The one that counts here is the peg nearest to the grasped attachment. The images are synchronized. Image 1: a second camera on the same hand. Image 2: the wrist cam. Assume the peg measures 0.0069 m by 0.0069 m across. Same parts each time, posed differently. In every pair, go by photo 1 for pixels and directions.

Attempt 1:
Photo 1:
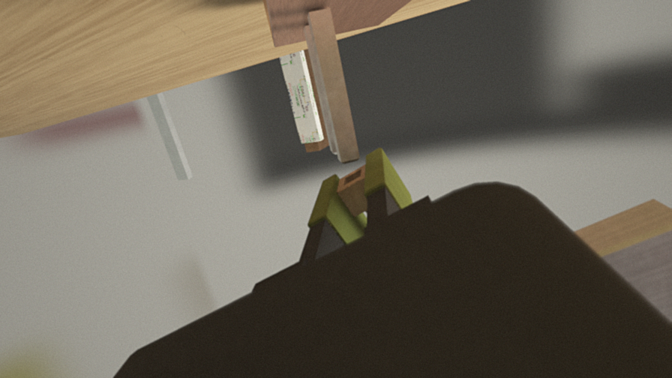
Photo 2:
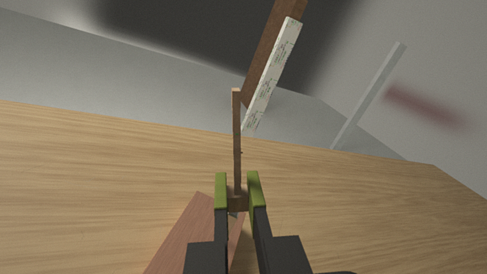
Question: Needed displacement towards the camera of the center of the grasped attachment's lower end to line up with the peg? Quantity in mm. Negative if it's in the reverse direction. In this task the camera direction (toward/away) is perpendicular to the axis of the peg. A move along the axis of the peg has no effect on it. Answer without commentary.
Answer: 0

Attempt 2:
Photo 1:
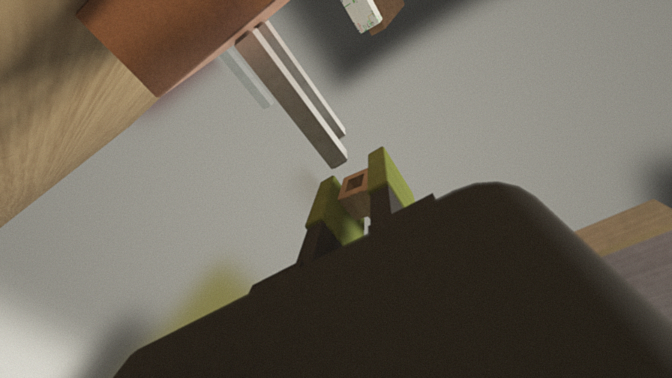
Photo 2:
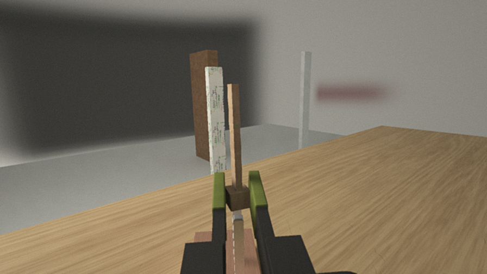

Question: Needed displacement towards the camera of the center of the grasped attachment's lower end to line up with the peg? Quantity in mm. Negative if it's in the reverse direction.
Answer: -2

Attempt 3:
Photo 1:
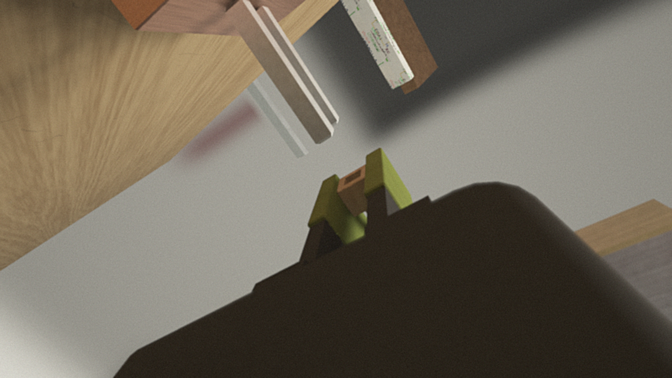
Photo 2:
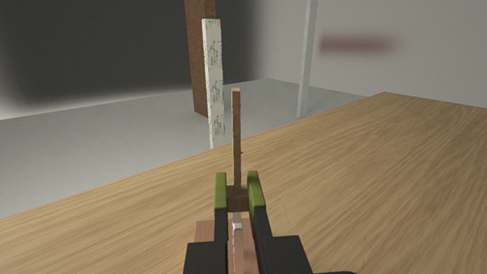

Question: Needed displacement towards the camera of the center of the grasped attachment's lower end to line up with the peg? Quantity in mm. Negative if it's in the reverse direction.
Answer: 0

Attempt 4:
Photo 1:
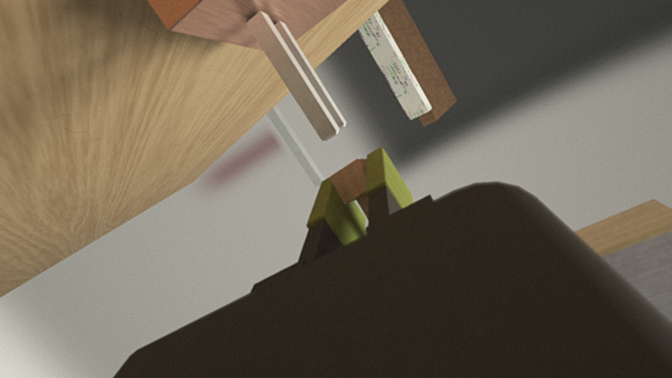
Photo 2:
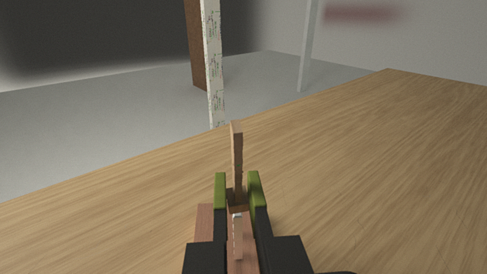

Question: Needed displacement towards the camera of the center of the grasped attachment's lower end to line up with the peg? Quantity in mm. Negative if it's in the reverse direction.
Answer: -4
